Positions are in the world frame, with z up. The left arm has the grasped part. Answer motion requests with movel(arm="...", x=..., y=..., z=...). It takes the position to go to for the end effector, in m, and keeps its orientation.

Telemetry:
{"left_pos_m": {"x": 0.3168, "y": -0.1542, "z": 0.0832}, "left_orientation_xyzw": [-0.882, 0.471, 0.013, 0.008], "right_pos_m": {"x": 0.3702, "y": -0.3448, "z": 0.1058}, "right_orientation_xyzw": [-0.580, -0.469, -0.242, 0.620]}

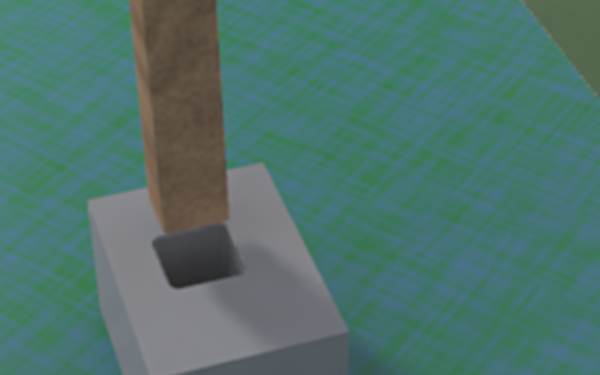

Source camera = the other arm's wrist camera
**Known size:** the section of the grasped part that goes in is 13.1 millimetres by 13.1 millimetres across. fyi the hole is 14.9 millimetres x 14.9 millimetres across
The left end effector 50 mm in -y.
movel(arm="left", x=0.3168, y=-0.2042, z=0.0832)
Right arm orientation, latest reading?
[-0.580, -0.469, -0.242, 0.620]
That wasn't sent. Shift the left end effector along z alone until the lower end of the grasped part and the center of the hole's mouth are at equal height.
movel(arm="left", x=0.3168, y=-0.1542, z=0.0764)
